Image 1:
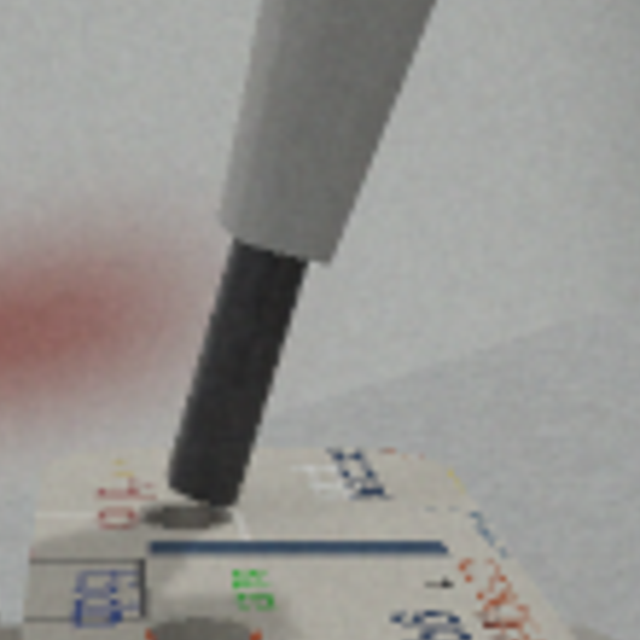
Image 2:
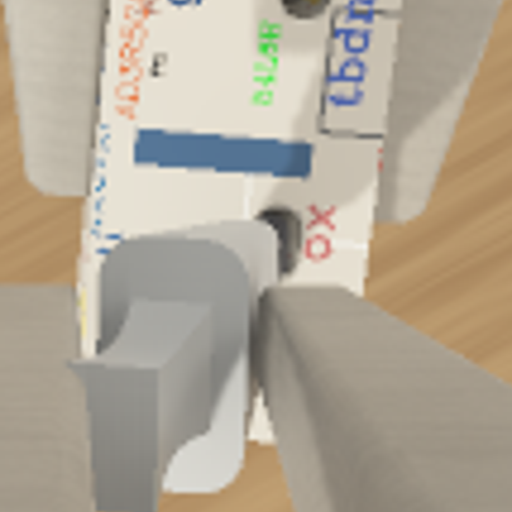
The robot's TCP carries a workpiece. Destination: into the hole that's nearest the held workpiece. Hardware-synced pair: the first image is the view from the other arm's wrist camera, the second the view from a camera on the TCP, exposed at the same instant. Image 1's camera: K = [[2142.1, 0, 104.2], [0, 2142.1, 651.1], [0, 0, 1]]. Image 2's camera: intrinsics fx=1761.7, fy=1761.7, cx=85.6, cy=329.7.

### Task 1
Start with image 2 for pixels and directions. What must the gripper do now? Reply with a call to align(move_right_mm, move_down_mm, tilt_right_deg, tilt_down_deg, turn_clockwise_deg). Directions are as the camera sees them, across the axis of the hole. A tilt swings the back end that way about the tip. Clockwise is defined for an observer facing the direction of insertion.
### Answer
align(1.0, 0.1, 15, 2, 4)

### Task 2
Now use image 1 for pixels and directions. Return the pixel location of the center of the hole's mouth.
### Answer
(184, 513)

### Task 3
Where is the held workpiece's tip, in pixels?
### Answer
(200, 490)

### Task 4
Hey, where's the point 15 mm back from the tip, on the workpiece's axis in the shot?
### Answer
(268, 257)

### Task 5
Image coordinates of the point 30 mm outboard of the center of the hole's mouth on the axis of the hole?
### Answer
(189, 14)

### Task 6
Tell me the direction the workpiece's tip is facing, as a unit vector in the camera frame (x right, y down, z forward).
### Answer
[-0.26, 0.92, 0.30]

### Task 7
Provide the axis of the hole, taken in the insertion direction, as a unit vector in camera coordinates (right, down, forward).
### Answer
[0.00, 0.96, 0.29]

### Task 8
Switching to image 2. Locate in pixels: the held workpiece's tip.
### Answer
(268, 247)

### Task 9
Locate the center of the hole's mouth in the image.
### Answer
(276, 244)

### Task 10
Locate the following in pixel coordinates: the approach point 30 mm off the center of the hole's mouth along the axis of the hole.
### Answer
(321, 322)

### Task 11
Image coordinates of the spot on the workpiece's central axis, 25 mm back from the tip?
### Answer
(227, 297)

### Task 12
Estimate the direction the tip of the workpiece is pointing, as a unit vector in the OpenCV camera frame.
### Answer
[0.24, -0.22, 0.95]

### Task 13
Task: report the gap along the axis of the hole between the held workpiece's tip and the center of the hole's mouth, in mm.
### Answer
1.5 mm

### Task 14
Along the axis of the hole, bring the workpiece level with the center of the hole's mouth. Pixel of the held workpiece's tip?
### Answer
(266, 243)

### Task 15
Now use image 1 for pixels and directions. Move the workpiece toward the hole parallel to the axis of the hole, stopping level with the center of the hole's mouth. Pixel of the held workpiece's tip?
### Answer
(199, 513)
